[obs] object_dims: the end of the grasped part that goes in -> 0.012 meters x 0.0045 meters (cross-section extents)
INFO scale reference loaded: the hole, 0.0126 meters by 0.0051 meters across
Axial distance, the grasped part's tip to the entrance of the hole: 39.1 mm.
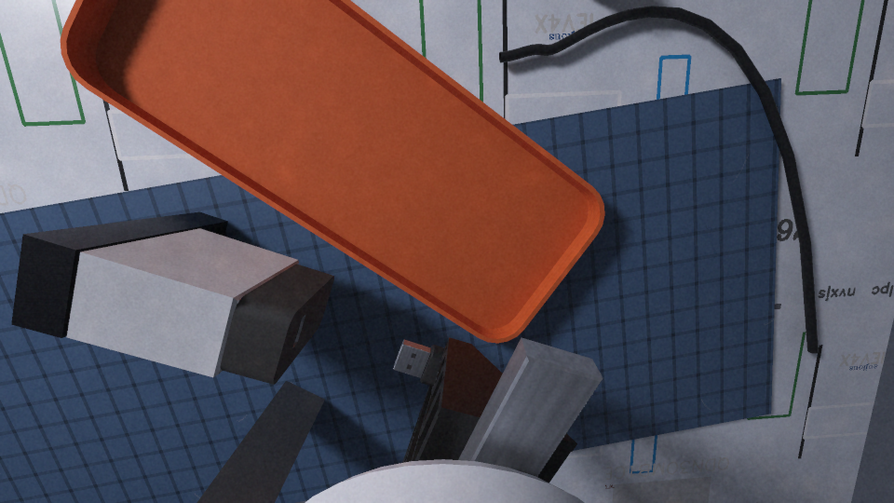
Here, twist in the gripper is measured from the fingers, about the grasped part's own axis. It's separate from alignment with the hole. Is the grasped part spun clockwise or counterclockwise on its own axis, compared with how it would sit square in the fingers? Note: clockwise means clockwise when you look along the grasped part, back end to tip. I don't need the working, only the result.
Clockwise
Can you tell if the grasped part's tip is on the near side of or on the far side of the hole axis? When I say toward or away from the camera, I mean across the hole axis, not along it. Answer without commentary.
Far side
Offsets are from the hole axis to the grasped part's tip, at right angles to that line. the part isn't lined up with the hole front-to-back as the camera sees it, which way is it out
back, away from the camera
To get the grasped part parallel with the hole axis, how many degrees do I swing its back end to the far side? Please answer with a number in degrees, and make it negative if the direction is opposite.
-1
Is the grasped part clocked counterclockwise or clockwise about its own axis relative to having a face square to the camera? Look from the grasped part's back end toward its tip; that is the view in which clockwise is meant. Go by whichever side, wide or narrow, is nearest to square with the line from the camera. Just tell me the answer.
Counterclockwise
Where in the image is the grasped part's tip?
[398, 354]
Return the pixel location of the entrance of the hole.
[299, 331]
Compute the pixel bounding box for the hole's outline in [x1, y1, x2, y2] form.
[292, 314, 305, 349]
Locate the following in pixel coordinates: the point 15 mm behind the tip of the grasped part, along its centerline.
[433, 365]
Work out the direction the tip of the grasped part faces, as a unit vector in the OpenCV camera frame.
[-0.94, -0.33, -0.12]
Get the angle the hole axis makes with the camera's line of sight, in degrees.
78°
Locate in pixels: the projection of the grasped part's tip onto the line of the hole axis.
[397, 360]
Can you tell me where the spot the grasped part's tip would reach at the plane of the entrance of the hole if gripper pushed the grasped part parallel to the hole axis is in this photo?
[303, 326]
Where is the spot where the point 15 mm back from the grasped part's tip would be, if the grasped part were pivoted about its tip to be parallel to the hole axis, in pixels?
[433, 364]
